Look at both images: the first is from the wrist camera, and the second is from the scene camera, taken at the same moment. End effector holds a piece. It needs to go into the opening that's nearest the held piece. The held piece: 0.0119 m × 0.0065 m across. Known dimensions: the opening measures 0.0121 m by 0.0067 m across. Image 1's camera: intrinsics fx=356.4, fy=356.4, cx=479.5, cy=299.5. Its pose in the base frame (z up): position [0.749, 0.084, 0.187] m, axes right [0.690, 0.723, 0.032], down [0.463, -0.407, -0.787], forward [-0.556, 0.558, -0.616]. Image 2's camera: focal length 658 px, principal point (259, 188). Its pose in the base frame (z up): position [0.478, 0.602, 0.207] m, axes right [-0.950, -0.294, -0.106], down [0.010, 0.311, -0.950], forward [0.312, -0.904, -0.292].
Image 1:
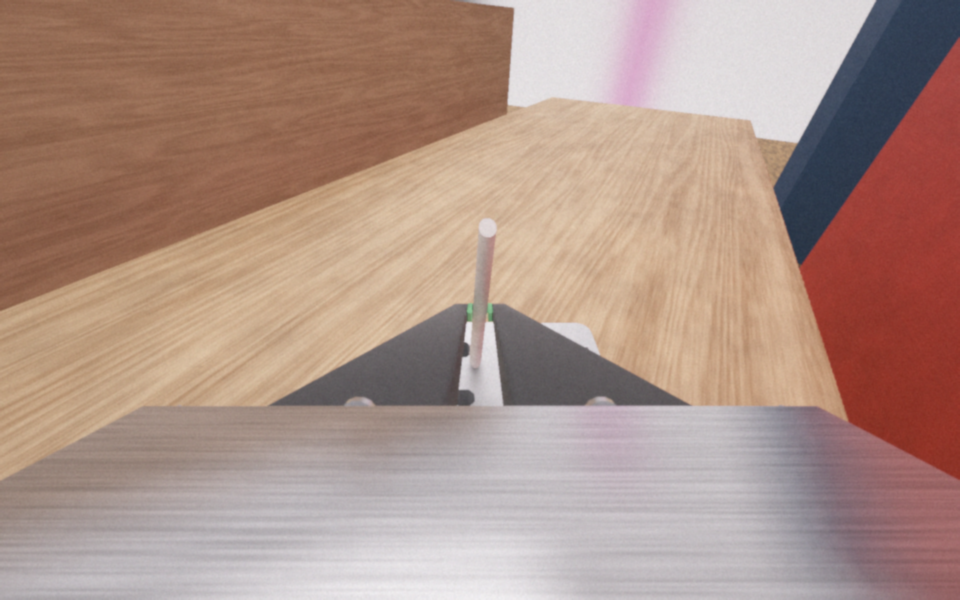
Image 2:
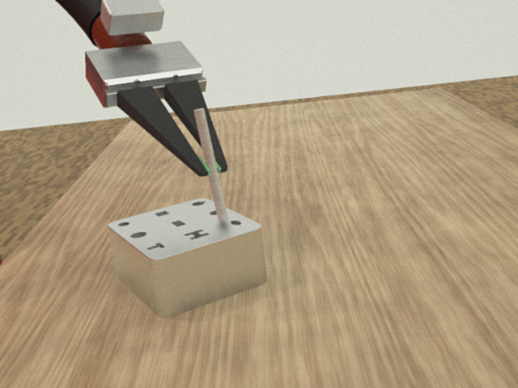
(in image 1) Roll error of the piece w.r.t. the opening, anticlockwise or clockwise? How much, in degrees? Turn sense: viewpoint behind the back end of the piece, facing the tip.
Clockwise, 1.8°

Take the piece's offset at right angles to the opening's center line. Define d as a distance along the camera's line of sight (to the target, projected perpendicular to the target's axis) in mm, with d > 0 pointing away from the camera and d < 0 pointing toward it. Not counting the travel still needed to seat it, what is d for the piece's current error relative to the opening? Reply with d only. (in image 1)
-8.5

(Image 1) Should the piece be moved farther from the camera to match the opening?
Yes

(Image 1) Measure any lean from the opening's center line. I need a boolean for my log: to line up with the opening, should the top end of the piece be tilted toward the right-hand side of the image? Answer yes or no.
no

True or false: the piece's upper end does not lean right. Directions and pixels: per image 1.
false

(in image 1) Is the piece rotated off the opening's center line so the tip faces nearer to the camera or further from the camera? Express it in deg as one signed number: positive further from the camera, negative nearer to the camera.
8.0

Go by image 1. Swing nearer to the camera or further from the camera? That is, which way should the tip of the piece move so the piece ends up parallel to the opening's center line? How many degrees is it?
Nearer, 8.0°

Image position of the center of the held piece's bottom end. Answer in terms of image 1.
(475, 358)

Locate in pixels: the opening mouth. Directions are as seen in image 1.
(464, 349)

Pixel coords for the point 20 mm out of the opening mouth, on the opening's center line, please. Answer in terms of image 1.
(464, 322)

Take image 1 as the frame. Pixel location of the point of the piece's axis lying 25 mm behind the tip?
(478, 328)

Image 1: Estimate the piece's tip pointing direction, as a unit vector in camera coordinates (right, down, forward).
[-0.06, 0.69, 0.72]

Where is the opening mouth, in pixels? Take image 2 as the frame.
(235, 222)

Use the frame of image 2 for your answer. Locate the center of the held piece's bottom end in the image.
(222, 219)

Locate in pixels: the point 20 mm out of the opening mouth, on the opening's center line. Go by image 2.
(232, 197)

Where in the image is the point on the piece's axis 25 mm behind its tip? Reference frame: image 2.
(215, 186)

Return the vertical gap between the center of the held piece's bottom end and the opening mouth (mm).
2.2 mm

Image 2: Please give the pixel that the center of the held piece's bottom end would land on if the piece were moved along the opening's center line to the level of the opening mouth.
(223, 221)

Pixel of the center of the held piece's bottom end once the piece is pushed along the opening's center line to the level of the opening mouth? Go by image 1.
(475, 361)

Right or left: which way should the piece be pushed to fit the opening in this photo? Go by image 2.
It should be pushed to the right.

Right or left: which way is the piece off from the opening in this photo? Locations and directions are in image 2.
It's off to the left.

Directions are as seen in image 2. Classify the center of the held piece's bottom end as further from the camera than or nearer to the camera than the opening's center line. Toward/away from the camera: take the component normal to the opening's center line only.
Further
